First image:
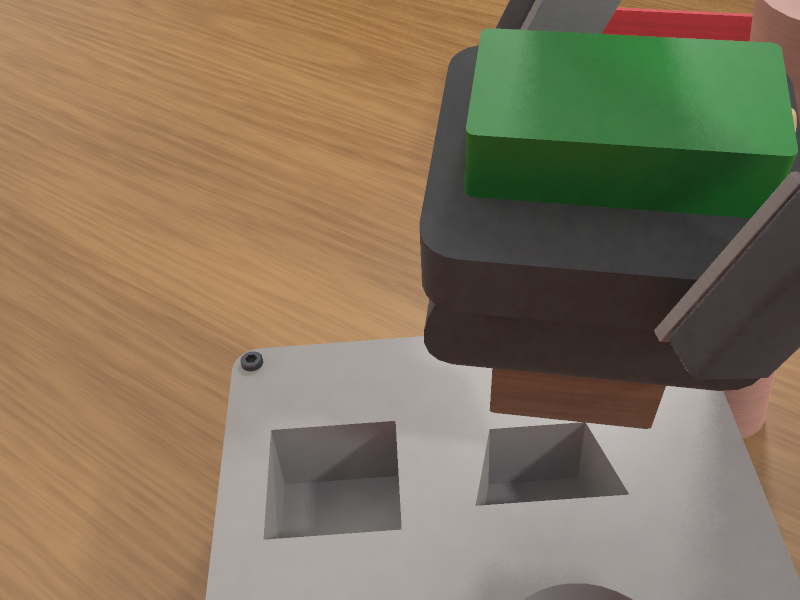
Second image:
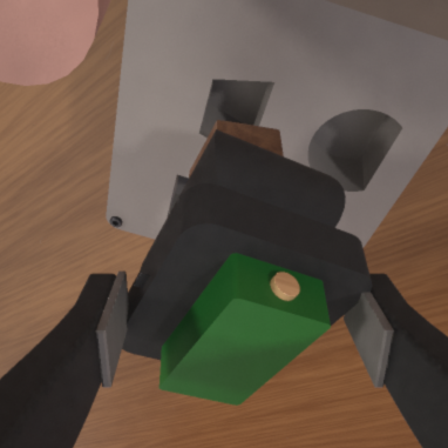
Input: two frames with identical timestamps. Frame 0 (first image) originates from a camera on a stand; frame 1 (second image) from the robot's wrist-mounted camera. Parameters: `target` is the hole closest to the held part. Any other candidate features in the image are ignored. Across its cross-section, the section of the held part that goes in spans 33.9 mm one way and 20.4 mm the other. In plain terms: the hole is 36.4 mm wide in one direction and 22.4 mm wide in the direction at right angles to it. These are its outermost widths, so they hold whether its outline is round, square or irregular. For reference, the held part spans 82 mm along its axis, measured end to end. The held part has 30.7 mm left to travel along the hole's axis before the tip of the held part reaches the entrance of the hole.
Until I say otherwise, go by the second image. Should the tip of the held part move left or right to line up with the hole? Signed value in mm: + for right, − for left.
-1.8
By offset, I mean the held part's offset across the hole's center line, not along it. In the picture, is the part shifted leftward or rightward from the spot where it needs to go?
It's shifted rightward.
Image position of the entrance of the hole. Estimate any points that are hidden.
x=232, y=115
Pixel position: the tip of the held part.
x=229, y=154
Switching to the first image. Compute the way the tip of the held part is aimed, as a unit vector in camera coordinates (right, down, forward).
[0.05, 0.60, 0.80]
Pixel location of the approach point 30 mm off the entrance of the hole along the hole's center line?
x=551, y=380
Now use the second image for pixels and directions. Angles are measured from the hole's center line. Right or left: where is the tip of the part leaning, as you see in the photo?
left
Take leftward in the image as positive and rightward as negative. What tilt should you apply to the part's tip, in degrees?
-9°
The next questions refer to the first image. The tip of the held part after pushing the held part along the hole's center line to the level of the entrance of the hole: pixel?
x=561, y=465
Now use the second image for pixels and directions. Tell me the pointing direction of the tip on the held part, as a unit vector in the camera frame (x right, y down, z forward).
[0.00, -0.78, 0.63]
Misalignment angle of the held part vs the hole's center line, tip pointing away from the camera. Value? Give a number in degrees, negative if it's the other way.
-1
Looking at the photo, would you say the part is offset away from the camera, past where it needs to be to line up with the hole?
No
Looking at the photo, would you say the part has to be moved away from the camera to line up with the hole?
Yes
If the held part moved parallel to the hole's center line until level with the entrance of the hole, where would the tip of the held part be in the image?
x=239, y=108
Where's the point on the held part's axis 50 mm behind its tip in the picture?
x=233, y=263
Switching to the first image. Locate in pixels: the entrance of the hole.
x=544, y=461
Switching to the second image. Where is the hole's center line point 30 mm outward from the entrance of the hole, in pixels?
x=222, y=161
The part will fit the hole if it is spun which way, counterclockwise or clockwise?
counterclockwise
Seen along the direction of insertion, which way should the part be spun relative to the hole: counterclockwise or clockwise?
It should be spun counterclockwise.
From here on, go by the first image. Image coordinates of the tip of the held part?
x=570, y=382
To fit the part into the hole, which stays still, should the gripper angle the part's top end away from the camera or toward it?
Angle the top end 9 degrees away from the camera.
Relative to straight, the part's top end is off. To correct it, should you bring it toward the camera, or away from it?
away
